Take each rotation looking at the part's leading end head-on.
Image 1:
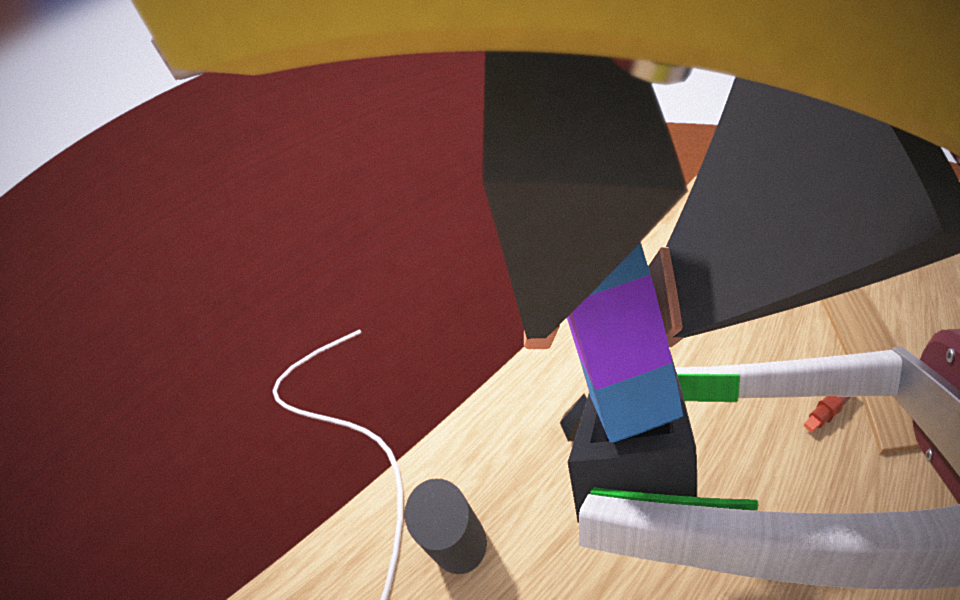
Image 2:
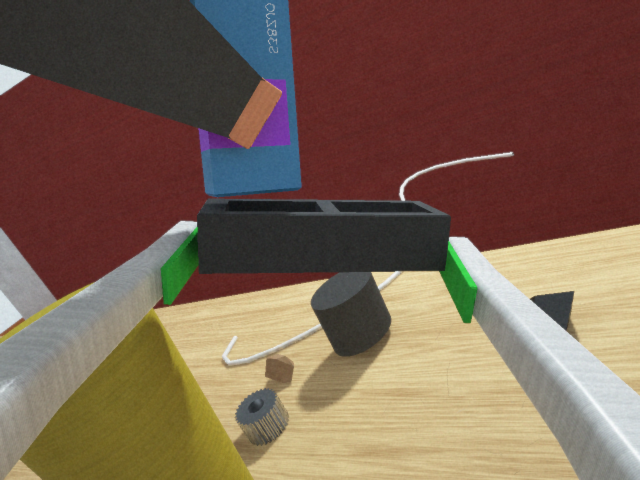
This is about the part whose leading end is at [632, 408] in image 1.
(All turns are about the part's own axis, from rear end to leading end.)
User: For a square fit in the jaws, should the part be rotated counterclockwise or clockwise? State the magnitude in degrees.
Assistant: 3° clockwise
